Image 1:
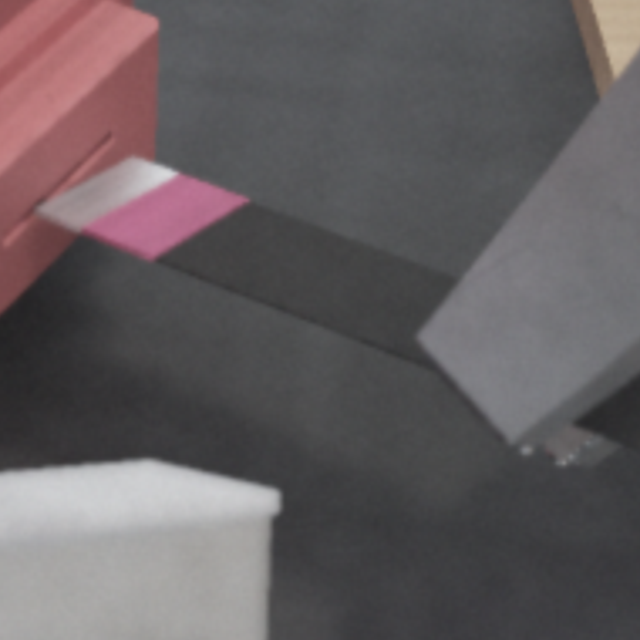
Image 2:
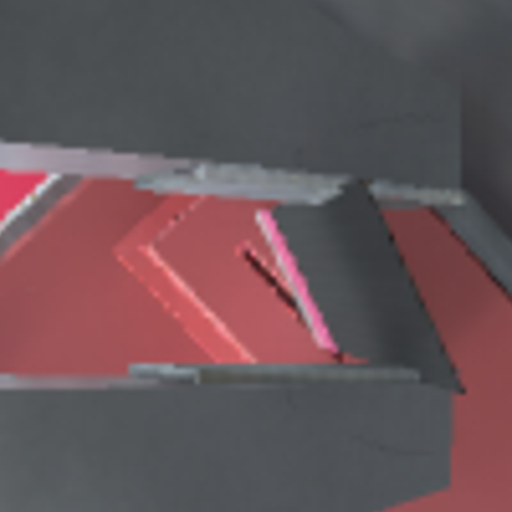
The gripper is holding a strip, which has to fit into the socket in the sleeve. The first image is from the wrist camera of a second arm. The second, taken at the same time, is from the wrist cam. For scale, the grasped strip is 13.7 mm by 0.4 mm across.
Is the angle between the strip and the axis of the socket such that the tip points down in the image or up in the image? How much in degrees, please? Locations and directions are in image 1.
down, 1°

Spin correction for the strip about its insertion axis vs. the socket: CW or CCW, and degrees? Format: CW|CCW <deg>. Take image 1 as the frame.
CCW 17

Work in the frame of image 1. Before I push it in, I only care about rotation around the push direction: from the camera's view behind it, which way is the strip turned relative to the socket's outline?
Clockwise

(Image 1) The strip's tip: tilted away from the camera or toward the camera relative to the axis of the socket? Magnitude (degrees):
away, 1°

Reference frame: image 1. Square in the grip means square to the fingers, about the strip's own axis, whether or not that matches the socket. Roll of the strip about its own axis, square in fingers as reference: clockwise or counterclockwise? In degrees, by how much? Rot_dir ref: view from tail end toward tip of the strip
counterclockwise, 28°

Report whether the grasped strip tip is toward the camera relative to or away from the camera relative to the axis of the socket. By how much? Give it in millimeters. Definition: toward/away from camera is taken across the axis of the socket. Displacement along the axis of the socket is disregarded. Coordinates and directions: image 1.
away, 2 mm

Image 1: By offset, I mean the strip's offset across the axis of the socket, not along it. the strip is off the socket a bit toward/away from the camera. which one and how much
away, 2 mm
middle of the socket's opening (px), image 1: [62, 185]
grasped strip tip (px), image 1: [84, 184]
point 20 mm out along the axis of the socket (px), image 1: [306, 286]
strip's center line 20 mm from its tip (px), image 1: [327, 277]
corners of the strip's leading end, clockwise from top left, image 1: [34, 208], [132, 157], [131, 162], [34, 213]
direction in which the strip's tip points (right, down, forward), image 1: [-0.83, -0.32, 0.46]
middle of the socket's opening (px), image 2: [293, 303]
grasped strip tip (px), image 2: [288, 278]
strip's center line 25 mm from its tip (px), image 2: [335, 282]
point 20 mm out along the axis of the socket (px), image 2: [336, 303]
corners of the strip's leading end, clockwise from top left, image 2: [255, 215], [259, 213], [321, 341], [317, 343]
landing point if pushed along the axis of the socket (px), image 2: [287, 278]
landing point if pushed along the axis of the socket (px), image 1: [78, 182]
